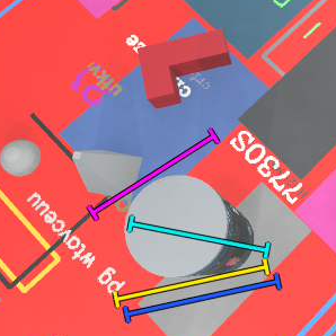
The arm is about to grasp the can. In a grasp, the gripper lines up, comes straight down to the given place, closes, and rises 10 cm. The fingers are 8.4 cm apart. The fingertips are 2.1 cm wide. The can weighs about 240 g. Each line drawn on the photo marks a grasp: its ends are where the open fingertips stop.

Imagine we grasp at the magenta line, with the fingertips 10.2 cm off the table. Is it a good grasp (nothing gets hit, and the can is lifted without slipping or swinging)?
No.
